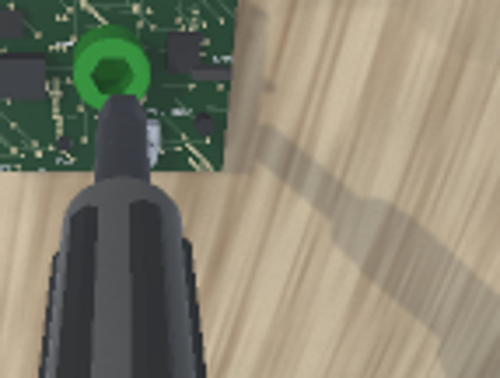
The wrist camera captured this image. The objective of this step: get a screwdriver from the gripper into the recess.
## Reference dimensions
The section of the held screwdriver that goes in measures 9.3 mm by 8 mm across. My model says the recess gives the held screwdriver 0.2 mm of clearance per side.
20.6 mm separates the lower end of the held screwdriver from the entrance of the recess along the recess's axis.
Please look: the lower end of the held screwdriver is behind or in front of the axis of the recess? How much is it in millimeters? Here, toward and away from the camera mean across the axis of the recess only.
behind, 1 mm
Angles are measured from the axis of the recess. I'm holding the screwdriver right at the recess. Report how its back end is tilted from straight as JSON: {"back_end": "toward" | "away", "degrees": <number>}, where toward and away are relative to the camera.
{"back_end": "away", "degrees": 4.1}
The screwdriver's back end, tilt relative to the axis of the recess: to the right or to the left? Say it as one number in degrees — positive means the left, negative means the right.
5.2
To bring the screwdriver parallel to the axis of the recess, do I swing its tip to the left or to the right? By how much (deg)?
left, 5.2 deg
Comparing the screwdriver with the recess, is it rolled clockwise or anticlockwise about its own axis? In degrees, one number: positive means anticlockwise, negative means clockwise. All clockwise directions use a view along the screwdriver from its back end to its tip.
2.2
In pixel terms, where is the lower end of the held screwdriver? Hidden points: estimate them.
x=122, y=112
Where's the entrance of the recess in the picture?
x=112, y=76
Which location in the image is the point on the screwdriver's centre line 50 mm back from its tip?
x=122, y=268
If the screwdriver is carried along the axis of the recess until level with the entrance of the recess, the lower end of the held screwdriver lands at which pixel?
x=115, y=78
